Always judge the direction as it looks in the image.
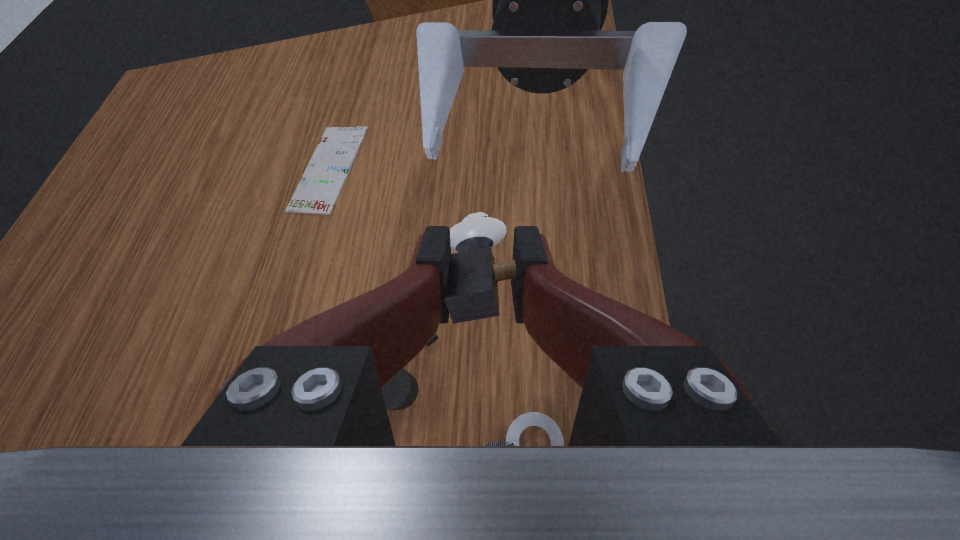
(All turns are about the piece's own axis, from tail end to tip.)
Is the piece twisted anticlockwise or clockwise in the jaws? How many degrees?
anticlockwise, 13°

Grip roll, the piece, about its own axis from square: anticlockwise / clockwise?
anticlockwise
